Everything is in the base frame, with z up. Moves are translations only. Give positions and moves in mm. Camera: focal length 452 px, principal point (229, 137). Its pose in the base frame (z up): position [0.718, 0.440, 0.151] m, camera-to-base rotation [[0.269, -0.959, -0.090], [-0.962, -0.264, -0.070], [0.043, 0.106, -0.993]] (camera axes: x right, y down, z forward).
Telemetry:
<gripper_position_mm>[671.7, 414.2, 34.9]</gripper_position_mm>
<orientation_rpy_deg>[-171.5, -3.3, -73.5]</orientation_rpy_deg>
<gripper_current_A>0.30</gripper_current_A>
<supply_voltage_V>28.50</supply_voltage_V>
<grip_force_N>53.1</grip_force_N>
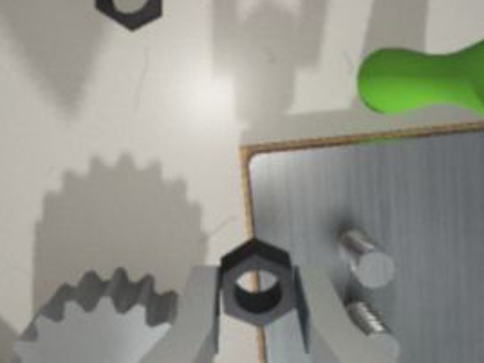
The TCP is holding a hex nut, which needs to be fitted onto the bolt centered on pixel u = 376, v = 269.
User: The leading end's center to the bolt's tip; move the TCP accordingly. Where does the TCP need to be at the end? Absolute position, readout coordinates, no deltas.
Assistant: [680.5, 380.1, 33.2]
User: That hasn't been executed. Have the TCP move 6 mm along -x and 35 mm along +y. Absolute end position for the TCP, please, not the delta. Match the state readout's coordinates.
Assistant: [665.7, 449.2, 34.9]
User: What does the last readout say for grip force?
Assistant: 53.1 N
